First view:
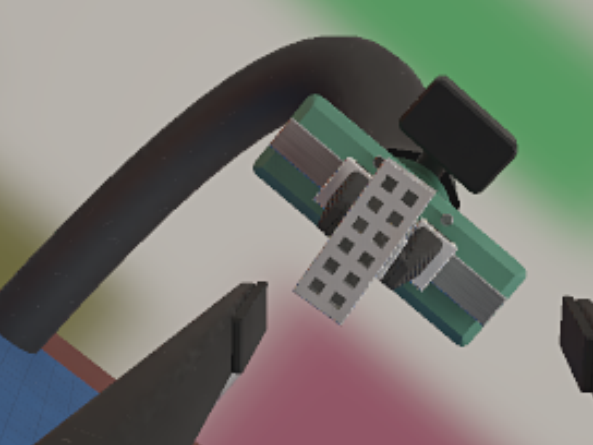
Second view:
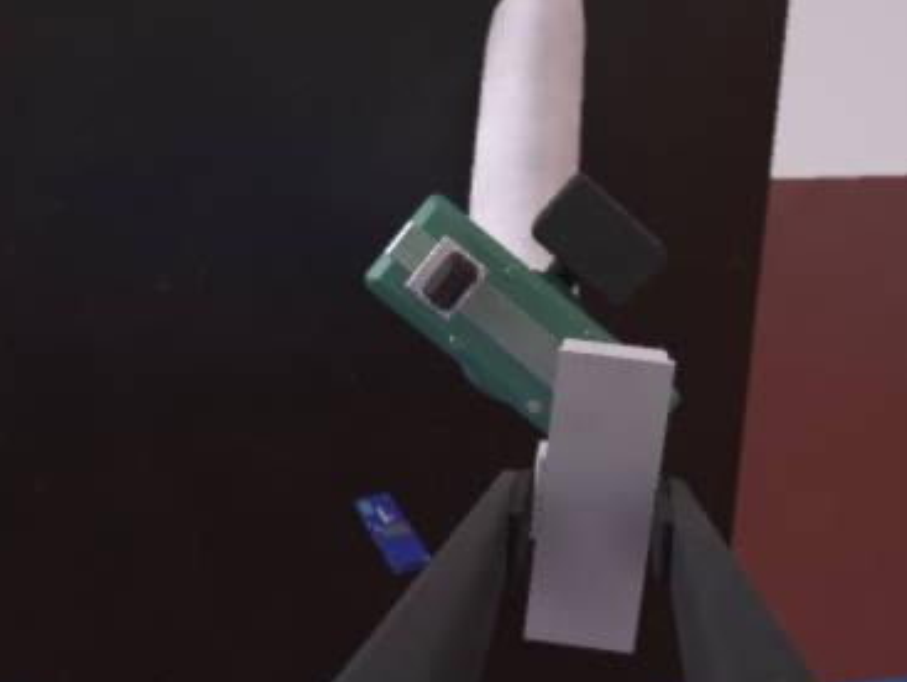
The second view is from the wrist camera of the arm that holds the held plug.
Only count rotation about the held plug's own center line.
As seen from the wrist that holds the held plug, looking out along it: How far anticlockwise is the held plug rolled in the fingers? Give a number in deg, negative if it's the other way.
-5
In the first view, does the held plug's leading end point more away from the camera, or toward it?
Toward
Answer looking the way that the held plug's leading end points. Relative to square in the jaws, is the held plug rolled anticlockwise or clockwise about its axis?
Clockwise
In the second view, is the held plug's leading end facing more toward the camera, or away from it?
Away
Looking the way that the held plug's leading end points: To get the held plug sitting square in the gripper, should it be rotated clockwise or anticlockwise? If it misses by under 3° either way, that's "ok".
Anticlockwise
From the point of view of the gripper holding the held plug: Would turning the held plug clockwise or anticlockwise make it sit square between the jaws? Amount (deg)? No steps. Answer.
5° anticlockwise
